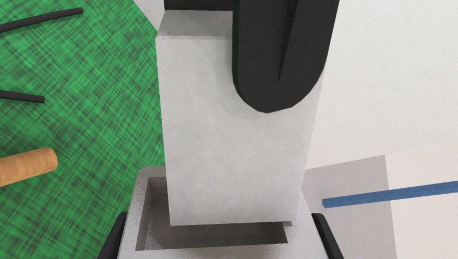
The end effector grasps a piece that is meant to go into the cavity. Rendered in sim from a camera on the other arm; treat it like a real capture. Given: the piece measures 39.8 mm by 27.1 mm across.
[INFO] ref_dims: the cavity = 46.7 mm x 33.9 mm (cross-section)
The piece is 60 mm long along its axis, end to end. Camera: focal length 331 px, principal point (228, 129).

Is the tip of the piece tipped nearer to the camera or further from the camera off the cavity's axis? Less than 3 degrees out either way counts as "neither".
neither

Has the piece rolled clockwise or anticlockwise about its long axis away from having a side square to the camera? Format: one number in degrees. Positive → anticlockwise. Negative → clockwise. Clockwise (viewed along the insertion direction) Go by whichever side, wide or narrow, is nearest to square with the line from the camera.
7

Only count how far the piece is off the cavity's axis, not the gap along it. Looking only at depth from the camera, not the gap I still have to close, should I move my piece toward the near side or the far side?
Toward the near side.

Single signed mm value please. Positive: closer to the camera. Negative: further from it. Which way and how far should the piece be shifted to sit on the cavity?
3.5

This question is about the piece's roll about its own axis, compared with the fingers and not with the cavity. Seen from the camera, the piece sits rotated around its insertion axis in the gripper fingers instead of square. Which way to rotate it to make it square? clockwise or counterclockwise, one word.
counterclockwise

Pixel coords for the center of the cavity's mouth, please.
(210, 206)

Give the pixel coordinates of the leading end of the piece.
(229, 195)

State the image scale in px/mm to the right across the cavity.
2.9

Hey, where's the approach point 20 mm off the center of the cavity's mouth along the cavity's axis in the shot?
(211, 160)

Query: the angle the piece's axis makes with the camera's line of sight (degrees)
47 degrees

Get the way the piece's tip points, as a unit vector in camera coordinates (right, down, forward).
[-0.04, 0.85, 0.52]

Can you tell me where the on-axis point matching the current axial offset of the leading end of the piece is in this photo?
(210, 201)

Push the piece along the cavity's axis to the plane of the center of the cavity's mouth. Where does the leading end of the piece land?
(229, 200)

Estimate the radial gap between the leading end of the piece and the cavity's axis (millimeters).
7.4 mm
